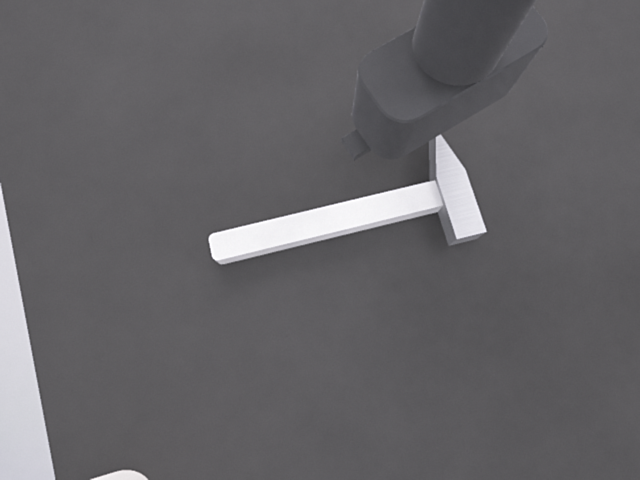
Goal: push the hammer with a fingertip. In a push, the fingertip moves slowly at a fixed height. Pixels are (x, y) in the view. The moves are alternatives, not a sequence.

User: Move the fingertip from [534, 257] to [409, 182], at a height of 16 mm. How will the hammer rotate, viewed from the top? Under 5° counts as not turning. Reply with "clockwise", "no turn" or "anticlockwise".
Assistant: clockwise

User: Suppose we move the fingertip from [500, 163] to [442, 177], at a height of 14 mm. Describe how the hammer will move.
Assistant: It slides, and turns counterclockwise by about 20° (seen from above).

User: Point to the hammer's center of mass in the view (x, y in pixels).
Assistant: [438, 198]

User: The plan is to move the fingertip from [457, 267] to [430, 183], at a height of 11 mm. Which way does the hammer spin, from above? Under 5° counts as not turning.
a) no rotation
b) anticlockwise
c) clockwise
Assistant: a

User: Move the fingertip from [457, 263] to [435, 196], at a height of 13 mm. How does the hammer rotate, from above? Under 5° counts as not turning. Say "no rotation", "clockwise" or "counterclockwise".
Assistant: no rotation
